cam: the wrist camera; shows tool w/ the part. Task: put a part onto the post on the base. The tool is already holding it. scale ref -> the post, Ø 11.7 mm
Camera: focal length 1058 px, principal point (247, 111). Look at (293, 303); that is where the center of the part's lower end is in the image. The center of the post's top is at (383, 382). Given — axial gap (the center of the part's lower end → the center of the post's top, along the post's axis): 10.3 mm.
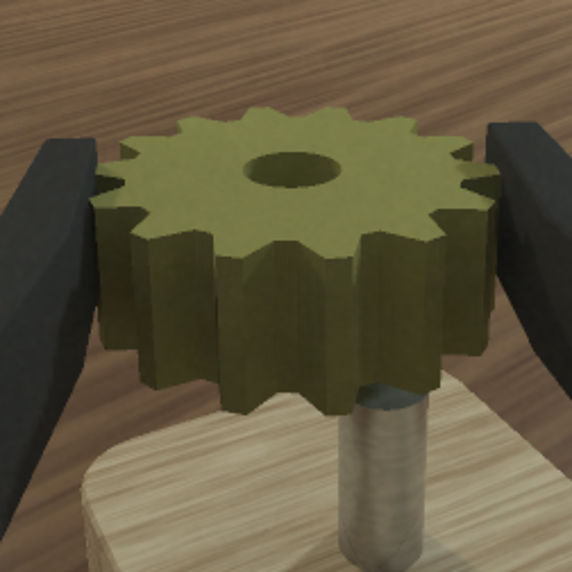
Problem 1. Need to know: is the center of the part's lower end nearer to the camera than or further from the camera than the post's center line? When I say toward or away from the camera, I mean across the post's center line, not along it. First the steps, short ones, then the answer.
Bottom at (293, 303), post at (383, 382)
Gap along the axis ≈ 10.3 mm
Pushed straight on, it lands at (294, 371)
Its miss has a component of 9.1 px further from the camera
Scale that way ≈ 4.53 px/mm
Offset = 9.1 / 4.53 = 2.0 mm
Answer: further
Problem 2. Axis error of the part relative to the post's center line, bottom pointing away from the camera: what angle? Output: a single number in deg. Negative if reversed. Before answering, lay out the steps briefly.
If it were straight, the part would be seen about 59° from end-on
It's seen about 62° from end-on
Its upper end leans 62 - 59 = 3° further from the camera, so its bottom points nearer to the camera
Answer: -3
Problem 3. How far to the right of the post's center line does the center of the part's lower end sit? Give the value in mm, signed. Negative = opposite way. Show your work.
Bottom at (293, 303), post at (383, 382)
Gap along the axis ≈ 10.3 mm
Pushed straight on, it lands at (294, 371)
Its miss has a component of 88.8 px to the left
Scale that way ≈ 7.69 px/mm
Offset = 88.8 / 7.69 = 11.5 mm
Answer: -11.5
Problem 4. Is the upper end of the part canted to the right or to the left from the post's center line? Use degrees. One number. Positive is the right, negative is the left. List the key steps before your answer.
Bottom at (293, 303)
10 mm back along its center line: (292, 232)
If it were straight, that would be at (292, 233)
The difference has a component of 0.0 px to the right
At about 7.98 px/mm, that's 0.0 / 7.98 = 0.0 mm
Its upper end leans asin(0.0 / 10) = 0° that way
Answer: 0
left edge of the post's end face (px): (338, 381)
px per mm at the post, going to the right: 7.8
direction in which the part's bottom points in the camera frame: [0.03, 0.95, 0.31]
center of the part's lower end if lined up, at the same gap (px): (384, 313)
